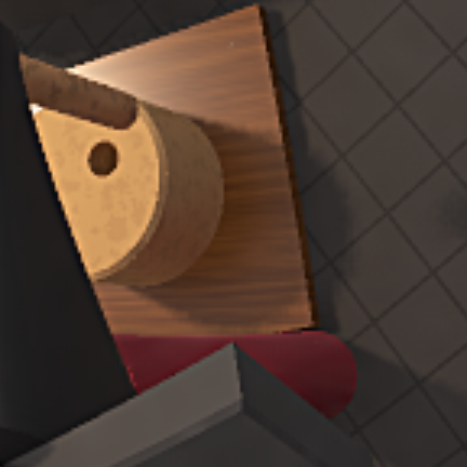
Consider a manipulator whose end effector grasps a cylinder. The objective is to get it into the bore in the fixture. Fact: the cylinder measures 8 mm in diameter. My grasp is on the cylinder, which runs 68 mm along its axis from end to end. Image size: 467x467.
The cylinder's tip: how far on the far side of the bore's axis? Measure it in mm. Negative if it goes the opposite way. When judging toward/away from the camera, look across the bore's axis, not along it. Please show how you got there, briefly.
Leading end at [123, 111], bore at [103, 158]
Gap along the axis ≈ 20.9 mm
Pushed straight in, it lands at [173, 128]
Its miss has a component of 58.6 px towards the camera
Scale that way ≈ 3.65 px/mm
Offset = 58.6 / 3.65 = 16.1 mm
=> -16.1
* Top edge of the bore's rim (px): [108, 141]
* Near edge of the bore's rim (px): [117, 163]
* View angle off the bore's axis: 35°
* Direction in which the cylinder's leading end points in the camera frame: [0.57, 0.24, 0.79]
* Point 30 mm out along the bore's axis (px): [24, 138]
